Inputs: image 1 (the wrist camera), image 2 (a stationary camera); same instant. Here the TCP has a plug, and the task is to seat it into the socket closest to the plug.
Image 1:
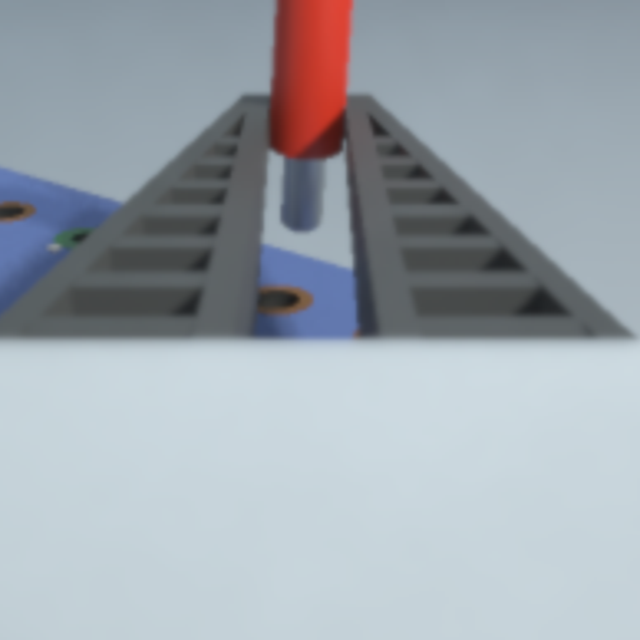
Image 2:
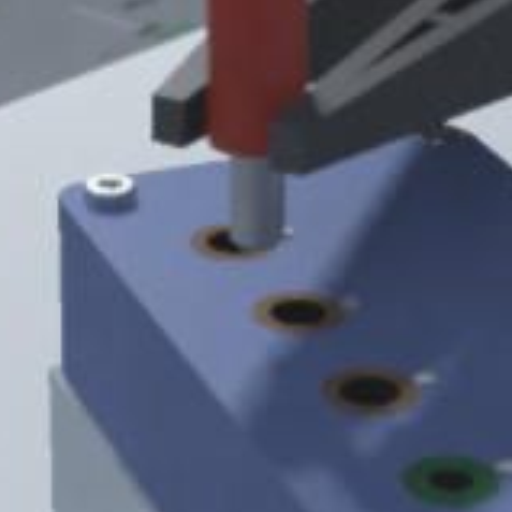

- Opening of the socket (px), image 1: (276, 299)
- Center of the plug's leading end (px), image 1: (300, 226)
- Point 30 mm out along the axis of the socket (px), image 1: (276, 73)
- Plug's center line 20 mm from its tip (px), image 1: (309, 80)
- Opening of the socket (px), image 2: (298, 312)
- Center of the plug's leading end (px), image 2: (257, 244)
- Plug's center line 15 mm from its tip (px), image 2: (257, 102)
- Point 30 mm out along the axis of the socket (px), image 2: (307, 39)
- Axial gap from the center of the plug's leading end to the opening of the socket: 9 mm
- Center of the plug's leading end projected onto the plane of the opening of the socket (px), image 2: (255, 318)
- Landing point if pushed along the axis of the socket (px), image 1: (300, 289)
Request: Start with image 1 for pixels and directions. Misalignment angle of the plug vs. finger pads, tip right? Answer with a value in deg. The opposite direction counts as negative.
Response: -3
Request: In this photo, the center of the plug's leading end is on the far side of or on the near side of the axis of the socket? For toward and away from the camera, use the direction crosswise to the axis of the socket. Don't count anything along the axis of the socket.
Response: Far side
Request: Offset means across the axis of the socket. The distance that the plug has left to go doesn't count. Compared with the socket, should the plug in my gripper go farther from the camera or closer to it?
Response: It should go closer to the camera.
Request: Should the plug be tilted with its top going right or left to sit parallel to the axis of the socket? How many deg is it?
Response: Left, 3°
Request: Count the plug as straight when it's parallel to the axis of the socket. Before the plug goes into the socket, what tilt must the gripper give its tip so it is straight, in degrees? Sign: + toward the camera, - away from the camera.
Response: +3°
